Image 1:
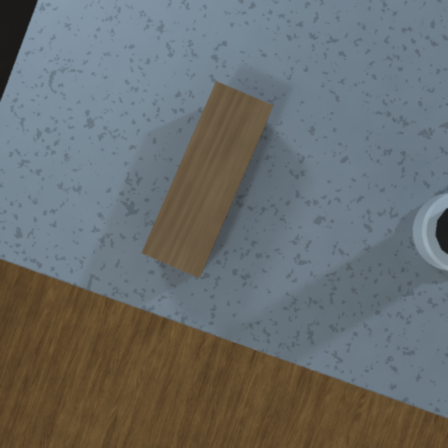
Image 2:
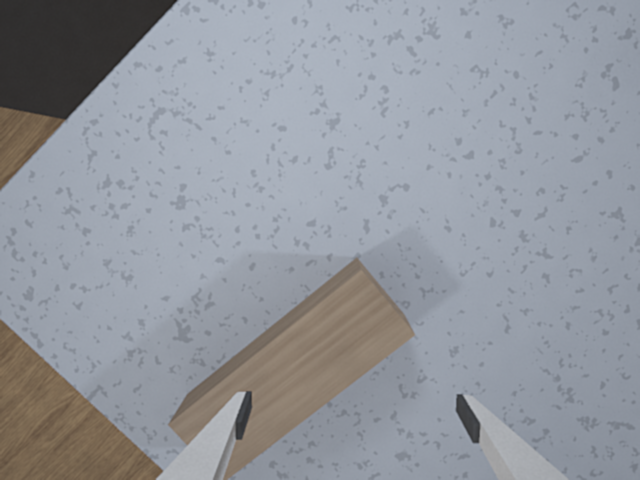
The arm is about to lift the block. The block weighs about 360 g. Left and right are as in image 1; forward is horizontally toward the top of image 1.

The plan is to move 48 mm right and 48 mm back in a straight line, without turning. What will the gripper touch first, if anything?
Nothing
